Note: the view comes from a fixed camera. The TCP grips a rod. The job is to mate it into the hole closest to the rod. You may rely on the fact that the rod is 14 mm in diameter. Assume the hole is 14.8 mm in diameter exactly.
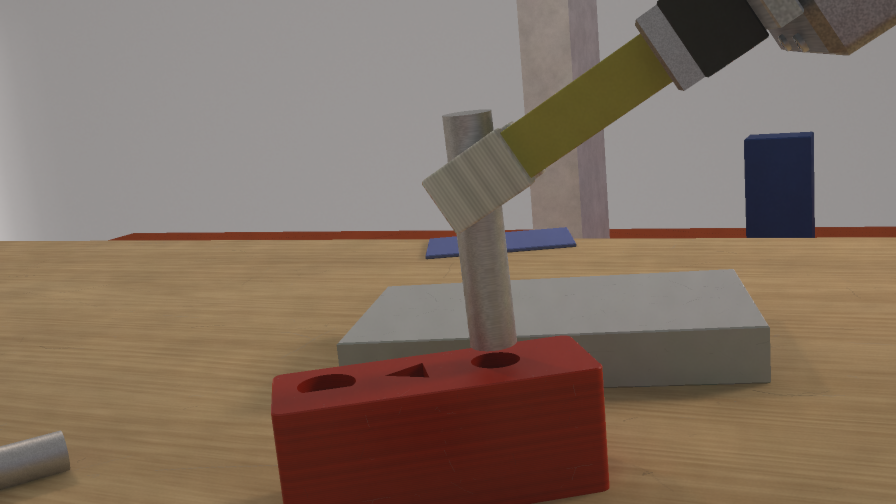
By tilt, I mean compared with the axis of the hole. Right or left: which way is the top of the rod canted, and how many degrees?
Left, 2 degrees
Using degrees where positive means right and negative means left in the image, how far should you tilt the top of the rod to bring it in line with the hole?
2°
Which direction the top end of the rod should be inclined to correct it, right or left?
It should be inclined to the right.
